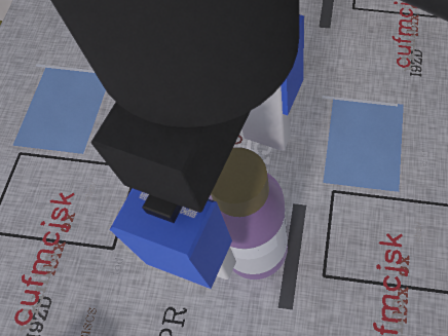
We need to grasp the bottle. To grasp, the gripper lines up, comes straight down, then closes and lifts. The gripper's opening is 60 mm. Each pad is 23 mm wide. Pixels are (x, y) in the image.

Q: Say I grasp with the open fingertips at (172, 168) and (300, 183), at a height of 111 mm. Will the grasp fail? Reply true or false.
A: false
